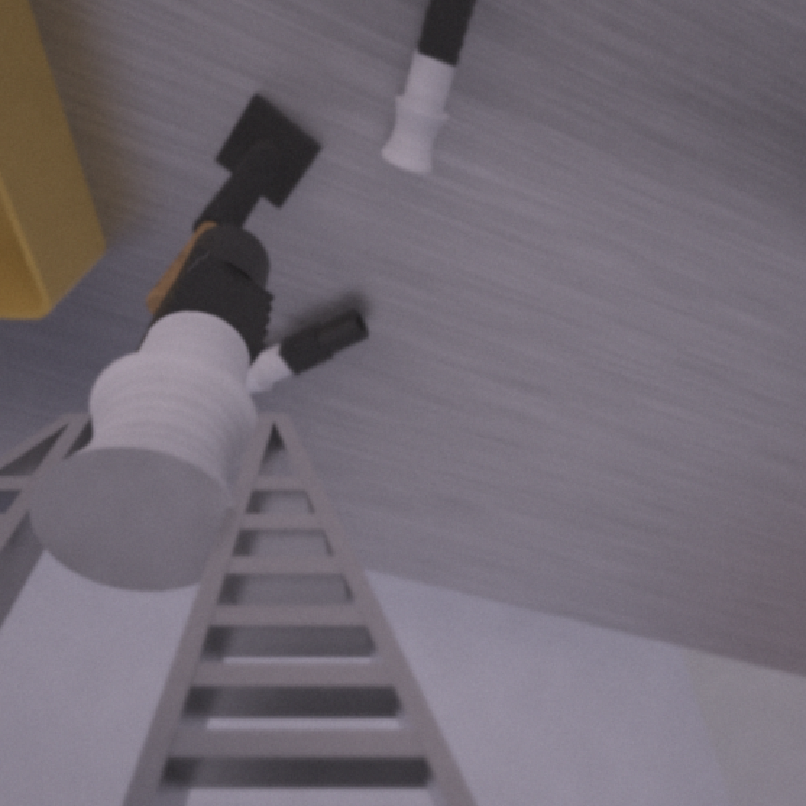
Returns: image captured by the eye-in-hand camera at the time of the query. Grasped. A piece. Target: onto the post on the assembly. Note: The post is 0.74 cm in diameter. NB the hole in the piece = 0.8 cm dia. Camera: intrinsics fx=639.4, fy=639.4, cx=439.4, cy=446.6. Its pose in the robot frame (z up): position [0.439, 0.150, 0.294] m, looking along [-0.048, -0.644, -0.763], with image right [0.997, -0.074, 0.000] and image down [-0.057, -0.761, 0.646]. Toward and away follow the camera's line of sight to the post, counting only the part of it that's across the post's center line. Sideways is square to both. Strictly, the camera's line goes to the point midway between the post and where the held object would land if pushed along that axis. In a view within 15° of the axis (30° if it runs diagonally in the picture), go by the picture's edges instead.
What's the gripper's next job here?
Swing the piece's rear end 3° left and 8° to the far side, pivoting on its leading end. Shift the piece 6.1 mm left and 29.3 mm to the far side. Then push it straight on.

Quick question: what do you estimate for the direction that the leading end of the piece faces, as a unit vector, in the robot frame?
[-0.14, -0.06, -0.99]

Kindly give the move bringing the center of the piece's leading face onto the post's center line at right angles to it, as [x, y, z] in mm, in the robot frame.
[-24.9, -16.6, 0.0]

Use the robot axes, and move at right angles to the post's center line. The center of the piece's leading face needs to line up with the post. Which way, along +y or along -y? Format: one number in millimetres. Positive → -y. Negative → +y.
16.6
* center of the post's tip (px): (162, 307)
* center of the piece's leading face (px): (231, 261)
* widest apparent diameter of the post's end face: 30 px
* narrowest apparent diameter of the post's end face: 22 px
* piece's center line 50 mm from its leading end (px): (180, 408)
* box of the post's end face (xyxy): [148, 295, 176, 319]
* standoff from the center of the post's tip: 17.2 mm
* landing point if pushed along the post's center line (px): (252, 226)
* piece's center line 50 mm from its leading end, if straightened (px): (131, 432)
